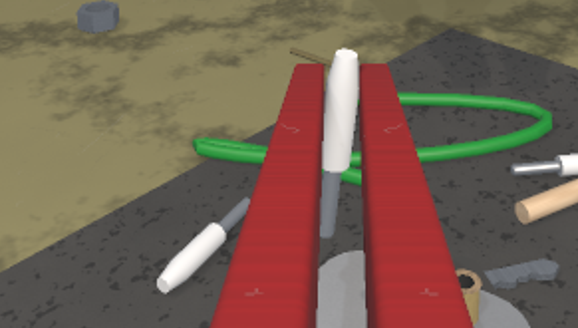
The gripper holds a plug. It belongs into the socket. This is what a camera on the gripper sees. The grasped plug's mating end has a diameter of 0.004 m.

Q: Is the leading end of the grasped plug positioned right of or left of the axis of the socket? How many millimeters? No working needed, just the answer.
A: 31.3 mm left
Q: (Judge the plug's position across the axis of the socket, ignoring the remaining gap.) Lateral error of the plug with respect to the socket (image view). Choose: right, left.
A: Left
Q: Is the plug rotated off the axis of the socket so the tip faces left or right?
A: Left
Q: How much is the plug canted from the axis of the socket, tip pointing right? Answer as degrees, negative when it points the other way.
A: -6
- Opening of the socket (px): (464, 281)
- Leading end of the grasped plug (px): (324, 234)
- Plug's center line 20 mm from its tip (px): (334, 154)
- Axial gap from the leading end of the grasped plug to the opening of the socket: 10.0 mm
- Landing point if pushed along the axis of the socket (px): (325, 272)
